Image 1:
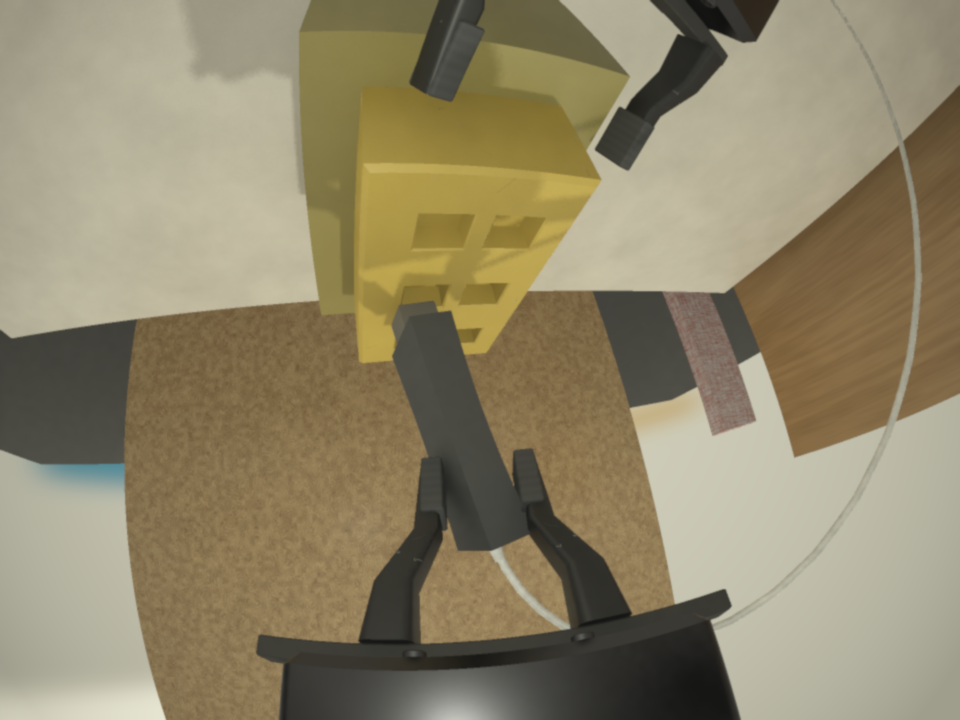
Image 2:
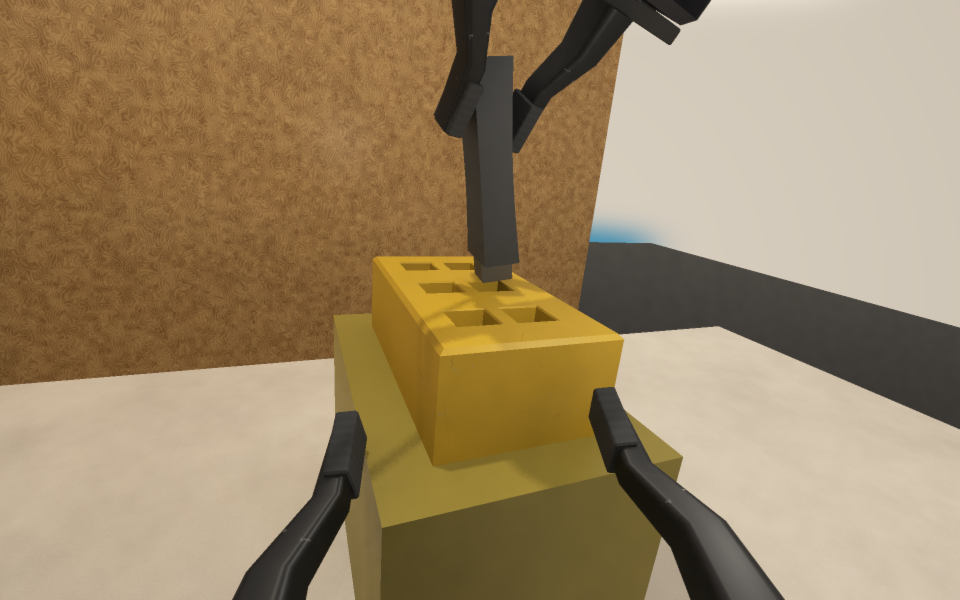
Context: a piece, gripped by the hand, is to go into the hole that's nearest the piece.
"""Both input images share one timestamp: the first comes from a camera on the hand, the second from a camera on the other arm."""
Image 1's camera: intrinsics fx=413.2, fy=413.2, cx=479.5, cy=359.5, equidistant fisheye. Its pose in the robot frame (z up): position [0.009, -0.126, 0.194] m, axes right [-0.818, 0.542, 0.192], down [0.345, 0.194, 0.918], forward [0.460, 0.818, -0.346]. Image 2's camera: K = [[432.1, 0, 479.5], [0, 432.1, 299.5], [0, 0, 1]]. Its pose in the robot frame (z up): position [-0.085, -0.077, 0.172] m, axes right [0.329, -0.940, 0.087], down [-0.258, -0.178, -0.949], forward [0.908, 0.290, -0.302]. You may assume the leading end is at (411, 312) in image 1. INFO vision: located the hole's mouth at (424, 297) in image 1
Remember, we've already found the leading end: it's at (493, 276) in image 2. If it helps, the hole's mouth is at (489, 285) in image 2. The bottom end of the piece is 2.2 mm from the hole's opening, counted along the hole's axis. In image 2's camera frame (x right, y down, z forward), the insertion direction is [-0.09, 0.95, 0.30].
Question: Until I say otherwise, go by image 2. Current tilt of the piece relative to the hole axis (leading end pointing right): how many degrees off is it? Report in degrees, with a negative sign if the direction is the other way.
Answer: +8.3
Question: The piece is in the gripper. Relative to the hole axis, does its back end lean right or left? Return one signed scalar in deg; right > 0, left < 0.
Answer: -8.3
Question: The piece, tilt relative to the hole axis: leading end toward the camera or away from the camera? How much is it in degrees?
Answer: Away, 4.1 deg
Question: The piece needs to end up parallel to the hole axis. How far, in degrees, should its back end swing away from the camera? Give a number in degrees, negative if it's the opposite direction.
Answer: +4.1
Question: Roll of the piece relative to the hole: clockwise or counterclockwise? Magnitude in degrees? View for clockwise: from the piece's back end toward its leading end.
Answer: Clockwise, 7.2 deg
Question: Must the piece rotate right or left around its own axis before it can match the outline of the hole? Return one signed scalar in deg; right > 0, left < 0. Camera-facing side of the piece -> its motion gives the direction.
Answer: +7.2
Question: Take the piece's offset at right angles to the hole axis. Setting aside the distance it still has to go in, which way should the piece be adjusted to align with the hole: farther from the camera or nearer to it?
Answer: Nearer
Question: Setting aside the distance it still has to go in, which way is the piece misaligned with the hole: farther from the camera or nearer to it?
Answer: Farther
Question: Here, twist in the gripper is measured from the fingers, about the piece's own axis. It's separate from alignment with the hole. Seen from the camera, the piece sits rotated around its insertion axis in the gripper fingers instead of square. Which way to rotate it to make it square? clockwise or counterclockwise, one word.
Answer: counterclockwise
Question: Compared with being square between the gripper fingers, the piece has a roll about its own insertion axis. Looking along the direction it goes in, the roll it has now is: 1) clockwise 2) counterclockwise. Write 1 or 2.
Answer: 1
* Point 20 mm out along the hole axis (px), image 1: (433, 351)
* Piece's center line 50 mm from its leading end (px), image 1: (459, 450)
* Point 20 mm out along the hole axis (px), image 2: (494, 237)
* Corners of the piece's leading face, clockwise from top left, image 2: (475, 274), (502, 270), (511, 278), (482, 283)
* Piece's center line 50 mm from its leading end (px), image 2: (486, 153)
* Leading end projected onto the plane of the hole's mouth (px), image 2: (492, 281)
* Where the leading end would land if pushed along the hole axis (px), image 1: (411, 306)
